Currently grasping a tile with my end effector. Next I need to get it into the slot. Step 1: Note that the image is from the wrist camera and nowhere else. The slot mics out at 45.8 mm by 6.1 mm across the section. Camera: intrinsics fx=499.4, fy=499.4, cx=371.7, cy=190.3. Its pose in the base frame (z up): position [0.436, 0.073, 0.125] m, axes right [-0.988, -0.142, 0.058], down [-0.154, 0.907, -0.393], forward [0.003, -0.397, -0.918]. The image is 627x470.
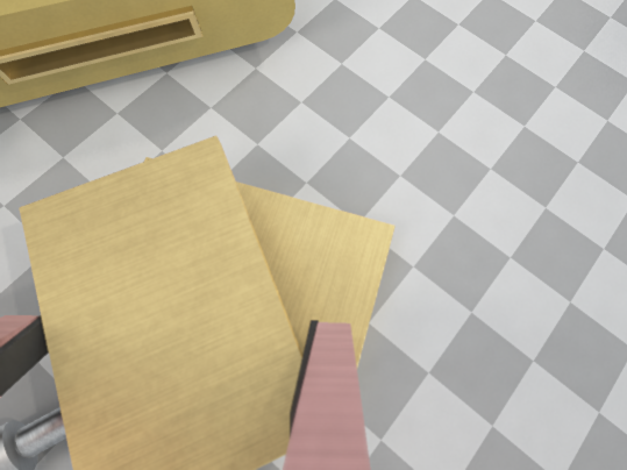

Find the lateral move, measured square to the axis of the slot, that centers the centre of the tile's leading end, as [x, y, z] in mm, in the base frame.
[-0.5, -0.3, 0.1]
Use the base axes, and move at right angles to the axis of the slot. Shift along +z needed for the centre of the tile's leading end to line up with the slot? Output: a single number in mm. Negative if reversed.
+0.1
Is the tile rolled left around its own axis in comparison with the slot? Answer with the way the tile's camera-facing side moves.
Yes
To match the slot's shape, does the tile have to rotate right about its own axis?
Yes
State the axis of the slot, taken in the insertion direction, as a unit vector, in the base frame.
[0.48, -0.88, 0.00]
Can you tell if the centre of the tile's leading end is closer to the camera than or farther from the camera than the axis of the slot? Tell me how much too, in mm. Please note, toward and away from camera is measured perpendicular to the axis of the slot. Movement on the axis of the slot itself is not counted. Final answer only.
0.3 mm farther
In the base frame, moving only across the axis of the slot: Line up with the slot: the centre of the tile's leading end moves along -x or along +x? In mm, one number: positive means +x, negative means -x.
-0.5
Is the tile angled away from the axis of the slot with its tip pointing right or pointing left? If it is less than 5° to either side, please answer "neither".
neither
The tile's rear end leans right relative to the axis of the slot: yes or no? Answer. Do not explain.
Yes
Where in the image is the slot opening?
[101, 48]
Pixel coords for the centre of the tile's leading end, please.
[125, 173]
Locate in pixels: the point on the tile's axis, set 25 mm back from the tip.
[154, 273]
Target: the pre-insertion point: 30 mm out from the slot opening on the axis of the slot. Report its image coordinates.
[122, 149]
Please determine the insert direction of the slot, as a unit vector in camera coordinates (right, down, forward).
[-0.35, -0.87, 0.35]
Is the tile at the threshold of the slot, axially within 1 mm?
No
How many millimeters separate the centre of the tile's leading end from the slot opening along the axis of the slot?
36.3 mm
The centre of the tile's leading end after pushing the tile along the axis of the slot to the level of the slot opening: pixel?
[99, 49]
